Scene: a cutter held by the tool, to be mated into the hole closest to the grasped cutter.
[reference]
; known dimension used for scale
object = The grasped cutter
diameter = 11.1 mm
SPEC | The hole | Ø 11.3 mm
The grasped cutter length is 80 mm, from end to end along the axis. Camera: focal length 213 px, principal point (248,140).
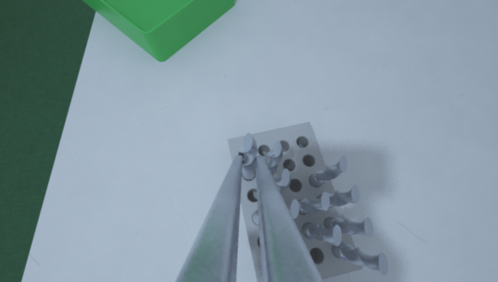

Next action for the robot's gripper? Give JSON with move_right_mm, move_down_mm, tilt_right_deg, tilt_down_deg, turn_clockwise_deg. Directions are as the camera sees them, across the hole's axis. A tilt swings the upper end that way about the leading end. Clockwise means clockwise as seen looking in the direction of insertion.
{"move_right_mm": 0.0, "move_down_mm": -0.1, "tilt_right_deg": 0, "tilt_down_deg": 0, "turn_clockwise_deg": 0}
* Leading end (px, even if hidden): (249,173)
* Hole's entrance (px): (249,174)
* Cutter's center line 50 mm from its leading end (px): (248,157)
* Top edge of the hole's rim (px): (249,168)
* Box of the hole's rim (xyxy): [242, 168, 255, 180]
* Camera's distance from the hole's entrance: 19.5 cm
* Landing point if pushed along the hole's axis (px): (249,174)
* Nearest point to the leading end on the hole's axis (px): (249,173)
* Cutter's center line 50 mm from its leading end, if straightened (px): (248,158)
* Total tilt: 0 degrees
